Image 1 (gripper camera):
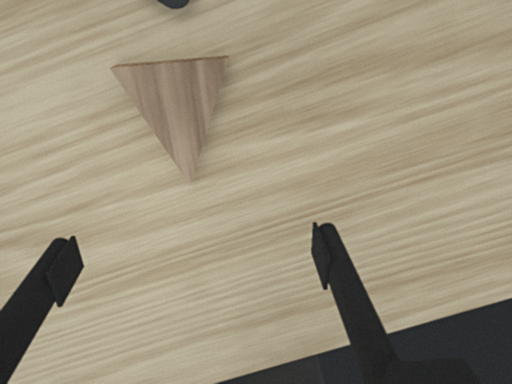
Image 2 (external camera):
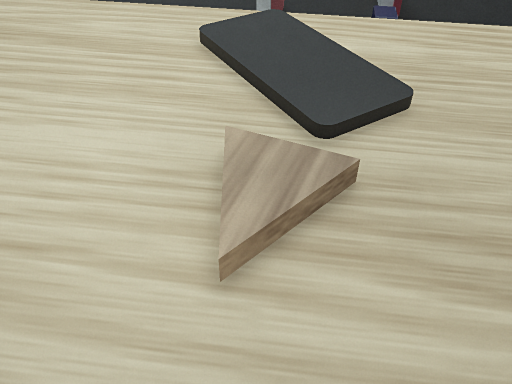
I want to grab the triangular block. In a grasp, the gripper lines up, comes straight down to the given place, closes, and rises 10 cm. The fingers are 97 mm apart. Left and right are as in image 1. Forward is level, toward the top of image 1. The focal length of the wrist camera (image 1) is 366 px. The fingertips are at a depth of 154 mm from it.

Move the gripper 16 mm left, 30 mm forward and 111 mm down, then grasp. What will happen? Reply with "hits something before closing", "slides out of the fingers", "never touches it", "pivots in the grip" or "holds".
holds
